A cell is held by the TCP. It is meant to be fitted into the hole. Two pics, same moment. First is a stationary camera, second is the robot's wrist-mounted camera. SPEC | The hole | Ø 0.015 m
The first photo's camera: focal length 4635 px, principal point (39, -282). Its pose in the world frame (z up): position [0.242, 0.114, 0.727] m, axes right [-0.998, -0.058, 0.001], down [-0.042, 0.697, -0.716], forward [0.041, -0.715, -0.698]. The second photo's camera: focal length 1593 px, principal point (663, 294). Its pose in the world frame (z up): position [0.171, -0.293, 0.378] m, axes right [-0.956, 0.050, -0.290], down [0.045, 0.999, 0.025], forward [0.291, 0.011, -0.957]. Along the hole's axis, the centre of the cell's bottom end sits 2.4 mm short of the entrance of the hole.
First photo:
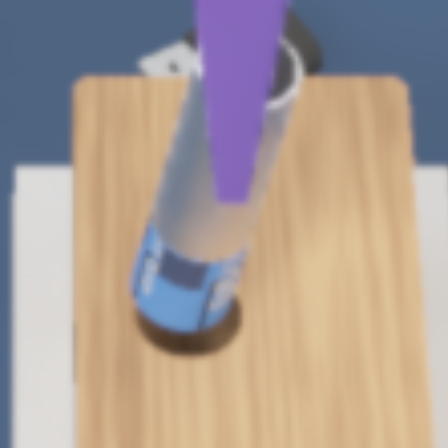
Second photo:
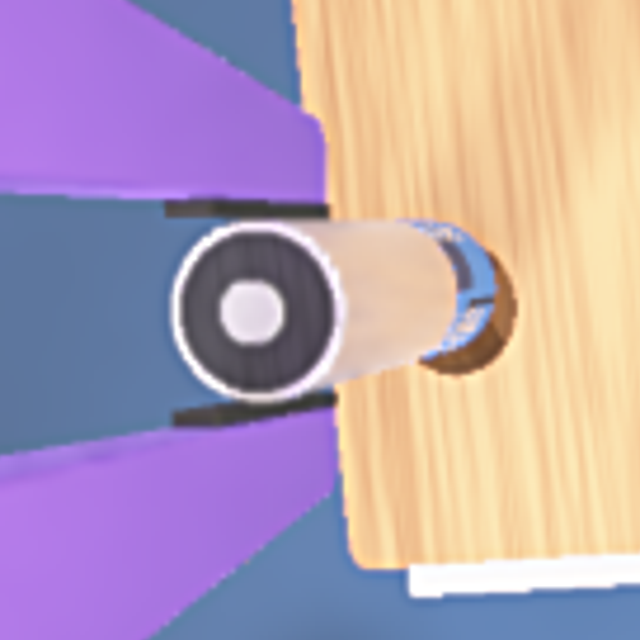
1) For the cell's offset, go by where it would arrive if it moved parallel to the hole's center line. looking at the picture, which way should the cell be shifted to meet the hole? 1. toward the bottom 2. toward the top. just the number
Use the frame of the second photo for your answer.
1

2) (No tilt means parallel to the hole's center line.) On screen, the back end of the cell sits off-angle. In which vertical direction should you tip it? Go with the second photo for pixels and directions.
Up

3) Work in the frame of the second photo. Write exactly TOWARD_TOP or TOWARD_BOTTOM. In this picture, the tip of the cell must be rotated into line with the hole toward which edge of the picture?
TOWARD_BOTTOM

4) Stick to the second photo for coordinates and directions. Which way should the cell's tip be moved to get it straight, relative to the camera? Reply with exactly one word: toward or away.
toward

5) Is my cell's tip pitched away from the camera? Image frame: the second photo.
Yes.

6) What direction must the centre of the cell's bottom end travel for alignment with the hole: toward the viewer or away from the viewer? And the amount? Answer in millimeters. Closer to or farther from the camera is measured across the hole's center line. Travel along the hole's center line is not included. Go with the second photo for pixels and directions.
Toward, 1 mm

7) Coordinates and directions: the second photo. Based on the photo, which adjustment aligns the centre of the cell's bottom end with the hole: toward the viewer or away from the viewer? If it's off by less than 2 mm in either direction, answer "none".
none
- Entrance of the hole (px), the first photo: (189, 315)
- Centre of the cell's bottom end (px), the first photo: (180, 290)
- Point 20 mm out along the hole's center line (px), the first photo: (192, 223)
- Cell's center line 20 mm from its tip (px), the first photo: (207, 203)
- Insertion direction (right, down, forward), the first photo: [0.00, 0.72, 0.70]
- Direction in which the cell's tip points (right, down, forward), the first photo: [-0.16, 0.68, 0.71]
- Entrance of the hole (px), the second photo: (453, 307)
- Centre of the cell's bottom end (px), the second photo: (432, 287)
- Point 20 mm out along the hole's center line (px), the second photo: (369, 314)
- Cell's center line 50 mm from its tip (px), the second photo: (256, 311)
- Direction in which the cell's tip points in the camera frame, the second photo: [0.13, -0.04, 0.99]
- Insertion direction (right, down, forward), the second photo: [0.29, -0.02, 0.96]
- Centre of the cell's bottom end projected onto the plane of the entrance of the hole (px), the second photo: (441, 286)
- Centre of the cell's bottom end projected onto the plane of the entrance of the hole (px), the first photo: (180, 301)

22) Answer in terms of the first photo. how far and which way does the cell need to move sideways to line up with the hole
1 mm right

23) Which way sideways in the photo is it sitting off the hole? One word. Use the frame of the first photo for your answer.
left
